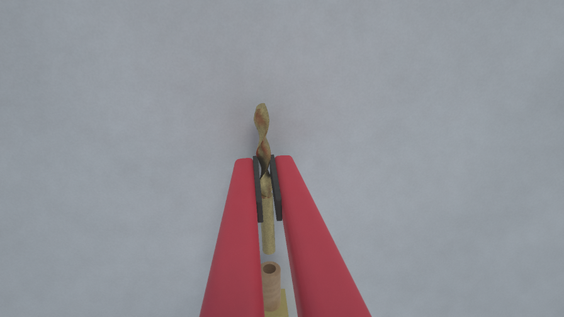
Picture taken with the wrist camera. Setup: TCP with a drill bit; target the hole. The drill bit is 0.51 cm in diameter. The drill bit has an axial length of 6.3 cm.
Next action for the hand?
It's lined up and straight, so slide it straight in.
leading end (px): [269, 251]
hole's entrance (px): [269, 268]
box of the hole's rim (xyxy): [262, 263, 275, 273]
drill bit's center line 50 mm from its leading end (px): [262, 140]
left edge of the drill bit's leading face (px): [264, 251]
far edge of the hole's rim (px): [269, 263]
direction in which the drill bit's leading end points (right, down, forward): [0.03, 0.87, 0.50]
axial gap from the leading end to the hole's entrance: 10 mm
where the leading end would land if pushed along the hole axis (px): [269, 268]
